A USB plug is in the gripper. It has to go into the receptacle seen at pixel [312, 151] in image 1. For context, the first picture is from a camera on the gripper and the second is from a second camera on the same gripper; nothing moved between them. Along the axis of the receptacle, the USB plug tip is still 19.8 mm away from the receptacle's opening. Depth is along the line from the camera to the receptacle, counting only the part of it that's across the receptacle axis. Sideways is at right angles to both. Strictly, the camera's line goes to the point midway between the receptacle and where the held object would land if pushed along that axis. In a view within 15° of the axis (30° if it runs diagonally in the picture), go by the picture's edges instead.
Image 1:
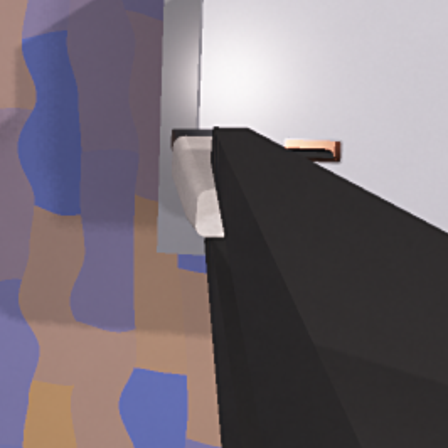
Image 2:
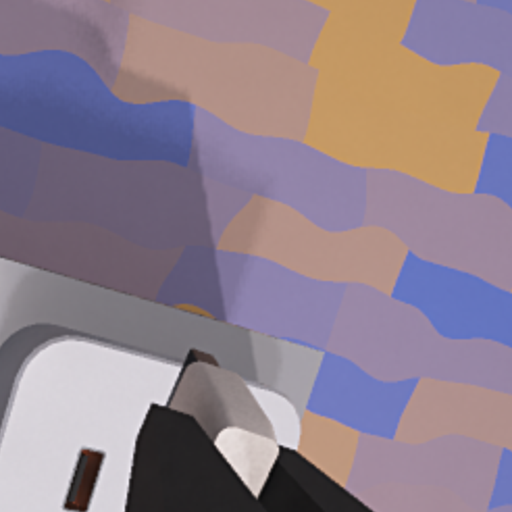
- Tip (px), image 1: (198, 138)

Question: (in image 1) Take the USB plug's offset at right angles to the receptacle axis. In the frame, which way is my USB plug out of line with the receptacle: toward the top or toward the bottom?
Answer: top

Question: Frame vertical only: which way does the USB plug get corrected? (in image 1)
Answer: Toward the bottom
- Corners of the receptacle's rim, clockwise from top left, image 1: (285, 139), (341, 141), (340, 162), (284, 160)
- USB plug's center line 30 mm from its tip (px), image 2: (222, 450)
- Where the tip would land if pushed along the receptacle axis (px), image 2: (138, 359)
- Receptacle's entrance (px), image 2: (83, 480)
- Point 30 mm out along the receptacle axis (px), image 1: (327, 163)

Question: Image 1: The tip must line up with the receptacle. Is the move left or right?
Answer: Right

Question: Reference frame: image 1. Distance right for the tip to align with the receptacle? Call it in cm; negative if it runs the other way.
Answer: 2.6
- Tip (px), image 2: (188, 381)
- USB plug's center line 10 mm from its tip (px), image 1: (206, 155)

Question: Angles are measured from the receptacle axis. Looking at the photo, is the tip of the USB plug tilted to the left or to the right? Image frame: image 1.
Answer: To the left.

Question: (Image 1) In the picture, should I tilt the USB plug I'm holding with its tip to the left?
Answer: No

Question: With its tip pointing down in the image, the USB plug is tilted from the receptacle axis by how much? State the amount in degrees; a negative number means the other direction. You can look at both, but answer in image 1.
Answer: -16

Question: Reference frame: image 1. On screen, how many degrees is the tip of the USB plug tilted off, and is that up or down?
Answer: 16°, up
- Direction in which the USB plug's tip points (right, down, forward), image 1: [0.01, -0.35, 0.93]
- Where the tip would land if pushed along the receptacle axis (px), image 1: (201, 132)
